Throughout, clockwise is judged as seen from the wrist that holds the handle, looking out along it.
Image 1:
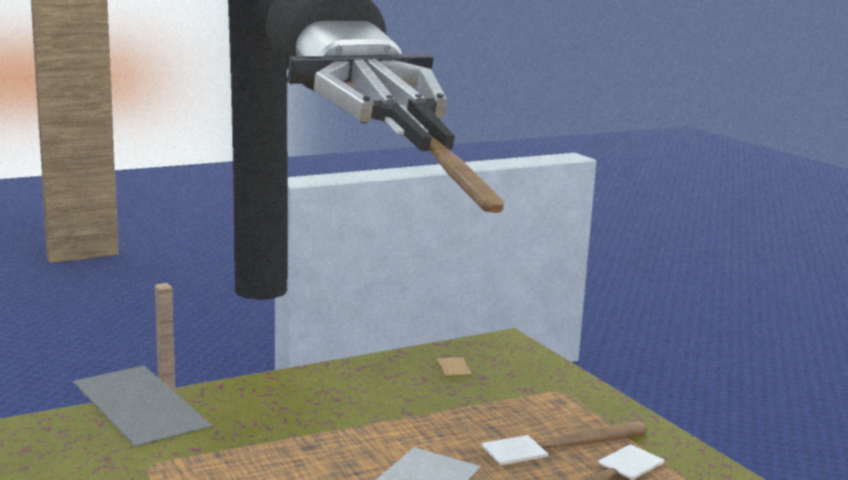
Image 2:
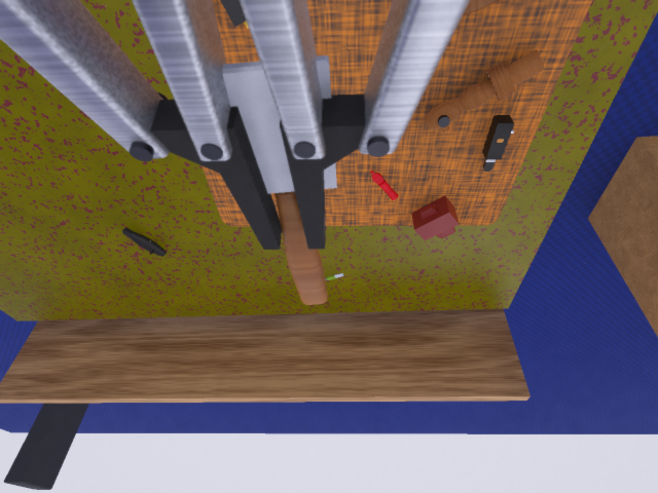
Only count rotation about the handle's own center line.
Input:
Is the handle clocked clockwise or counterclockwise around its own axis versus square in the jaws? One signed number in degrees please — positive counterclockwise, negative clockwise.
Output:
5
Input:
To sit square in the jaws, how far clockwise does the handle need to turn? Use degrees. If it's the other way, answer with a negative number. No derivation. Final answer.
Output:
5
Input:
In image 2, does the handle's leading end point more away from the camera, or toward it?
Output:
Away
